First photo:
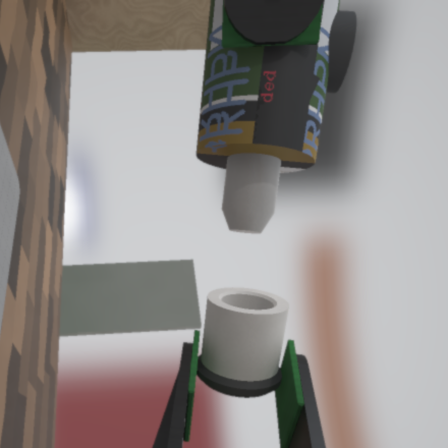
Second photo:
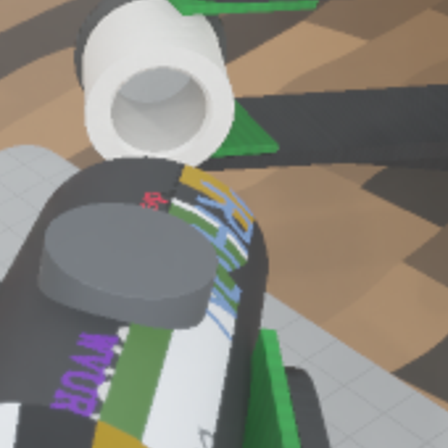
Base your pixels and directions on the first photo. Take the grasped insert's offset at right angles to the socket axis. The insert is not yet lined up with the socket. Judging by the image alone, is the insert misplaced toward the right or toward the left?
Toward the left

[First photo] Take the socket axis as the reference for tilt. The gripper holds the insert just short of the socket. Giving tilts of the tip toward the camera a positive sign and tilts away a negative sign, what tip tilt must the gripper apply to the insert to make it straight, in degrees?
-13.9°

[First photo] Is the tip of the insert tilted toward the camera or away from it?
toward

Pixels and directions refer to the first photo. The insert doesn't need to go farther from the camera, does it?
Yes, it does.
